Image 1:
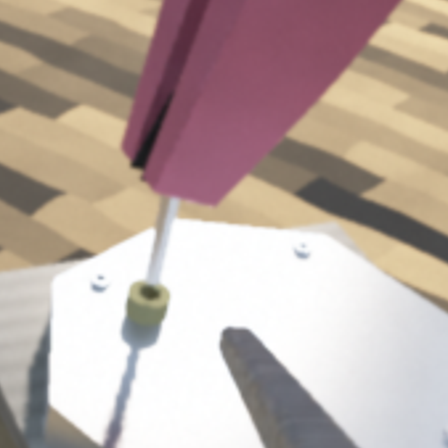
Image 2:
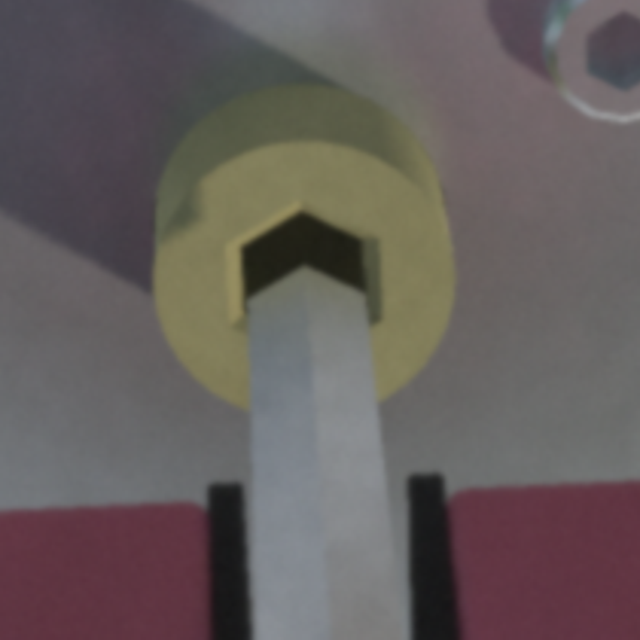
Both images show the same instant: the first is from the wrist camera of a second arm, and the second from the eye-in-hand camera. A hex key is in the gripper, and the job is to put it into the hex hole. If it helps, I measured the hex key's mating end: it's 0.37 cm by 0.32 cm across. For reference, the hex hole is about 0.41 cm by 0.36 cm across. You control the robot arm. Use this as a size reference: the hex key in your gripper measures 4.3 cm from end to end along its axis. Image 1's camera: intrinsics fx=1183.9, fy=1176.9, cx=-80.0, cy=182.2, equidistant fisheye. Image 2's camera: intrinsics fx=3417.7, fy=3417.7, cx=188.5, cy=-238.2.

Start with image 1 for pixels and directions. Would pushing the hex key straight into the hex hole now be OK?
Yes. It's lined up and straight, so push it straight in.
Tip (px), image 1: (152, 279)
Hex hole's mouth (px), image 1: (149, 292)
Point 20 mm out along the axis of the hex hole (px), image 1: (169, 204)
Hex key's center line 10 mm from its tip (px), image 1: (162, 236)
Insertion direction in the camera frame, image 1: [-0.05, 0.82, 0.56]
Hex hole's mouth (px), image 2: (304, 282)
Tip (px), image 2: (307, 325)
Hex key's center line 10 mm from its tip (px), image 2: (319, 494)
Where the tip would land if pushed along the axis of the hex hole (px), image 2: (304, 281)
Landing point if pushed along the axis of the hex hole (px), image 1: (149, 292)
